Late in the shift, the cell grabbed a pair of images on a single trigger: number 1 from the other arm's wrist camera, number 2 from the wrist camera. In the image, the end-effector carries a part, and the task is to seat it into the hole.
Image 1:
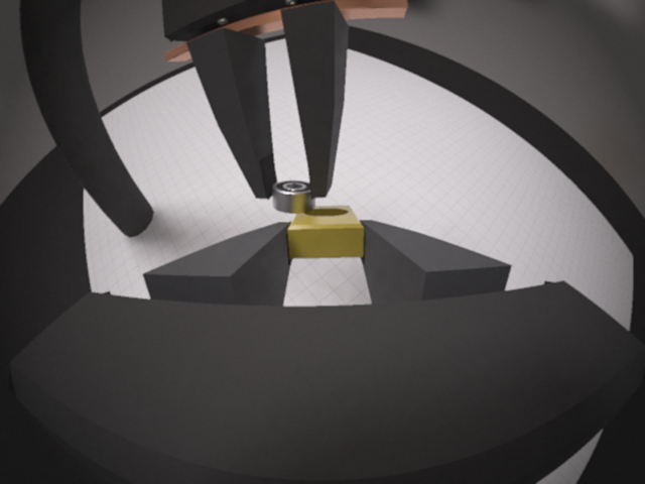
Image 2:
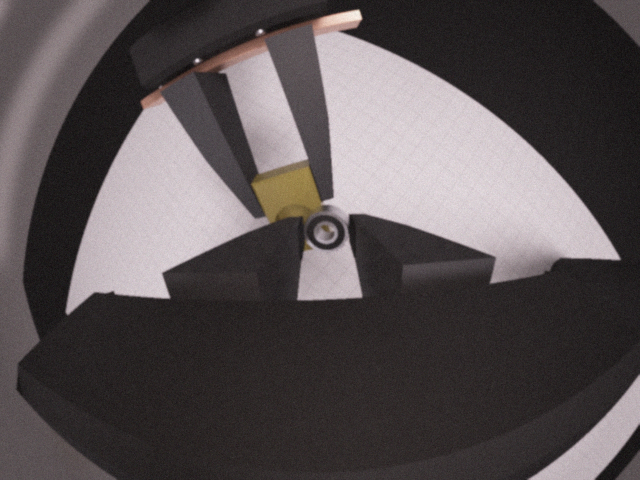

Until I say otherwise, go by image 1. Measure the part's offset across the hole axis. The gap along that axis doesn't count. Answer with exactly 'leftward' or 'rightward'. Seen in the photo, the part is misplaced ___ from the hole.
leftward
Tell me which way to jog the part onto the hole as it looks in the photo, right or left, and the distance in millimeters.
Right, 18.6 millimeters
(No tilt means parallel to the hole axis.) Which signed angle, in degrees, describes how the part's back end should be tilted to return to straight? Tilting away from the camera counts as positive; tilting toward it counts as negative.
+13°
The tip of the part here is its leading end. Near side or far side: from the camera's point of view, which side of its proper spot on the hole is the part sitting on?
Far side
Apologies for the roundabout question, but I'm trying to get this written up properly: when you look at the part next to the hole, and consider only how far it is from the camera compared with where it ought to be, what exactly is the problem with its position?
It's too far from the camera
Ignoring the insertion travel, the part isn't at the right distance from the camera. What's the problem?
It's too far from the camera.
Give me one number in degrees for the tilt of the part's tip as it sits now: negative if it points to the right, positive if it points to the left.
+5°
